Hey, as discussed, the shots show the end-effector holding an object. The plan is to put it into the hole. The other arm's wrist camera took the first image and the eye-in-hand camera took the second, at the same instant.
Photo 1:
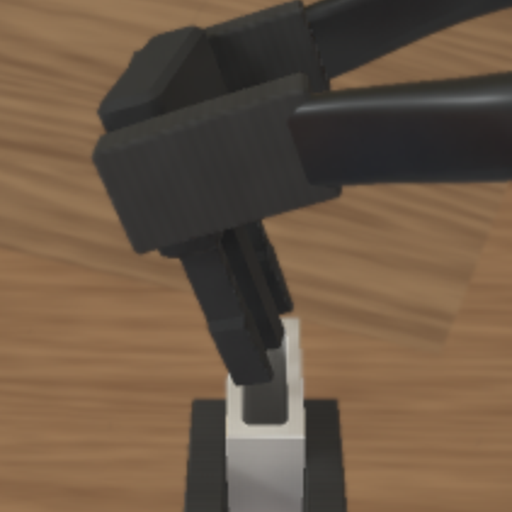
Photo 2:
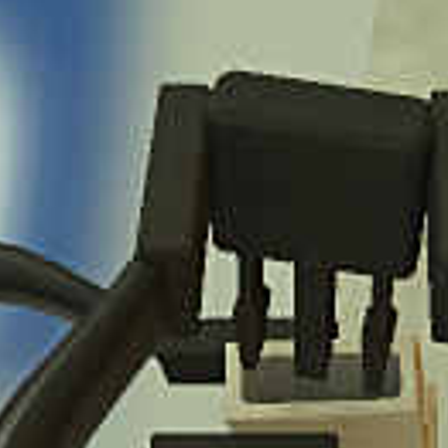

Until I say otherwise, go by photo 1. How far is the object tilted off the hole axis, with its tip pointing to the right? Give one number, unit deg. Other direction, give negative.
18.3
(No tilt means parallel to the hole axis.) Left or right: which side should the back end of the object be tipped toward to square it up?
Right
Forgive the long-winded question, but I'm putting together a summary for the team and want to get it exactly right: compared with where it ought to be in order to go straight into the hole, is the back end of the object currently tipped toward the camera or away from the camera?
Away
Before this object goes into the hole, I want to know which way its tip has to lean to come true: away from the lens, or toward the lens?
Away from the lens
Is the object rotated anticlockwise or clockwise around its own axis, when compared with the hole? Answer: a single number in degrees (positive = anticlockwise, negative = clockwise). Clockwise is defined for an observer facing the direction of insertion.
-10.6
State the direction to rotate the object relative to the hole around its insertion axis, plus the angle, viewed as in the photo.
counterclockwise, 10.6°
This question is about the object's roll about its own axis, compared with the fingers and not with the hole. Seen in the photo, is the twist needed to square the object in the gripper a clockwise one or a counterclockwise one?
It's a counterclockwise twist.
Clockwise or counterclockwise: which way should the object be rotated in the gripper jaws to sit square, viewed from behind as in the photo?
Counterclockwise
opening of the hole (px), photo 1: [265, 372]
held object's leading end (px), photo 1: [265, 344]
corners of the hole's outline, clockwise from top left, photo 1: [243, 325], [286, 325], [289, 425], [241, 425]
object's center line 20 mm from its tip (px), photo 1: [220, 231]
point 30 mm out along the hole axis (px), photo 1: [264, 210]
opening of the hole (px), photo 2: [320, 377]
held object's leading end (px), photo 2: [314, 364]
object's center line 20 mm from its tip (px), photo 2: [316, 264]
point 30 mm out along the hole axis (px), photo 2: [290, 296]
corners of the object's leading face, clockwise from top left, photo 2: [250, 335], [387, 358], [379, 392], [240, 368]
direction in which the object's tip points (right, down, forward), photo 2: [-0.03, 0.77, 0.64]
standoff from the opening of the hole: 0.0060 m
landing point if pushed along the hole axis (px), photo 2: [319, 378]
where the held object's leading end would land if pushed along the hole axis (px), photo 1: [265, 373]
